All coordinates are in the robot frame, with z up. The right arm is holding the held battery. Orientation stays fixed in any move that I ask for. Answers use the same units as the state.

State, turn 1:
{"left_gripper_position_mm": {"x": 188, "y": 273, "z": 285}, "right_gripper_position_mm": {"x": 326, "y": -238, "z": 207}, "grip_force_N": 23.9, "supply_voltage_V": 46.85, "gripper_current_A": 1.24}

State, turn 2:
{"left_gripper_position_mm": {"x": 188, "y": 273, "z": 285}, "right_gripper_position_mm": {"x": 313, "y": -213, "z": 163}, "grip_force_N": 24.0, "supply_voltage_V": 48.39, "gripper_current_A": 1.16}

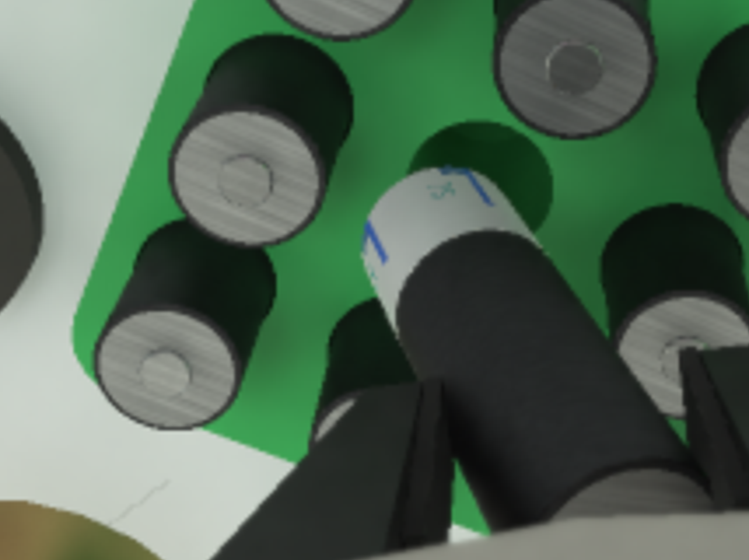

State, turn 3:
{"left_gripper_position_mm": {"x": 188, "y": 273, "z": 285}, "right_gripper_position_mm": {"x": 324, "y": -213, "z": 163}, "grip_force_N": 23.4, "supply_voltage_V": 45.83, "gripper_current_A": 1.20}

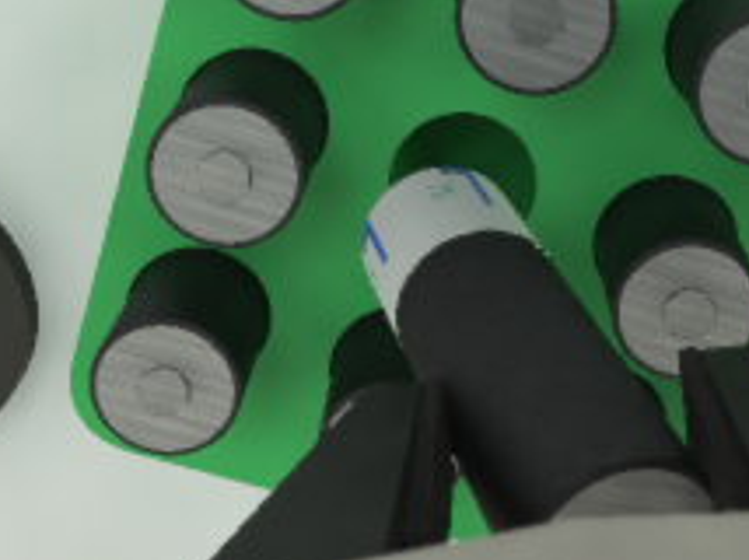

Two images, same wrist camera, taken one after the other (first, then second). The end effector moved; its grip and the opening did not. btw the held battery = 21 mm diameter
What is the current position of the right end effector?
{"x": 324, "y": -213, "z": 163}
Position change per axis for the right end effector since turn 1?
{"x": -2, "y": 25, "z": -44}
